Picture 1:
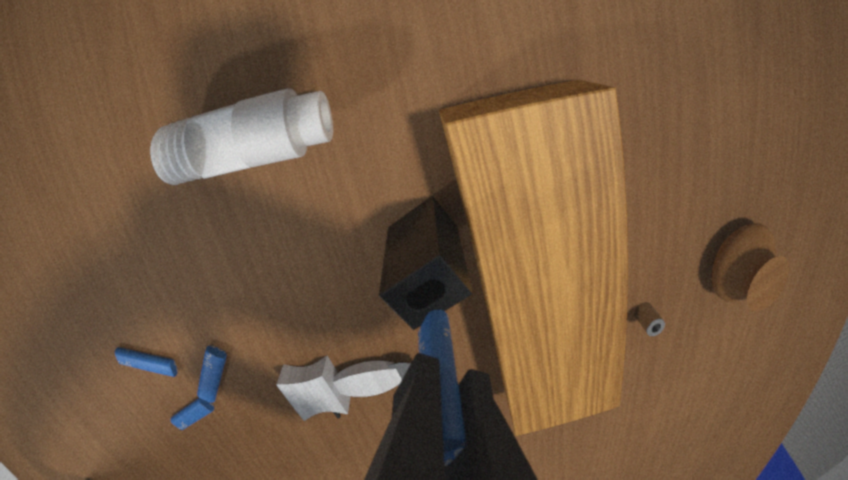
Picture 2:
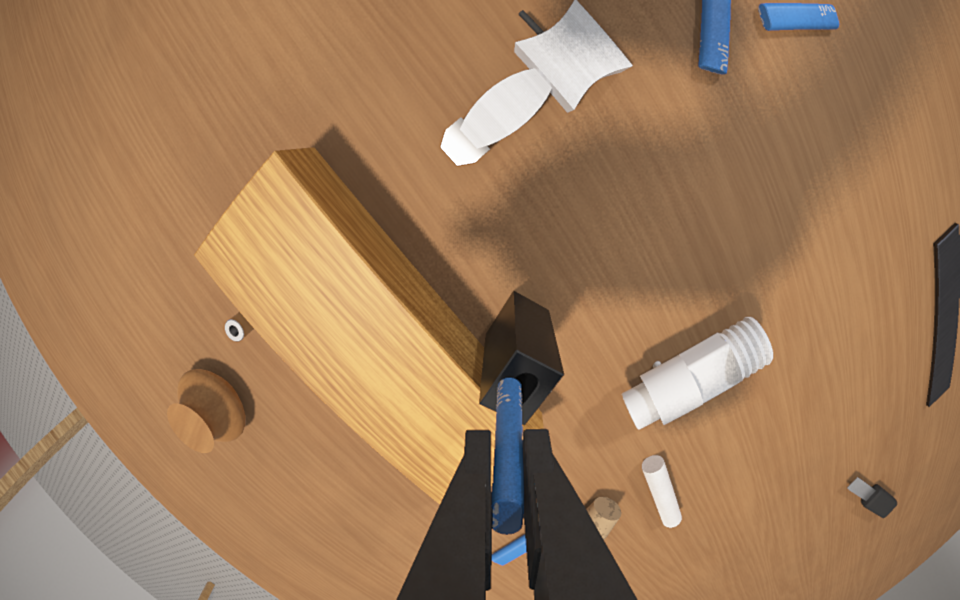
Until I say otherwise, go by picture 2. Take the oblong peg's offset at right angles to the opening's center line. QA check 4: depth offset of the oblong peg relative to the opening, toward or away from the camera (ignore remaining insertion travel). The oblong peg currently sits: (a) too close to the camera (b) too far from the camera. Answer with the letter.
a
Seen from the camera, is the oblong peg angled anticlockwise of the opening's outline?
Yes
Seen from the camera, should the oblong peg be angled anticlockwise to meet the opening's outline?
No
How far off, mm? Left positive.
3.3 mm
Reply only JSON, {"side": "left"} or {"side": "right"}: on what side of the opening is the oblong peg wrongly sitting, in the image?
{"side": "left"}
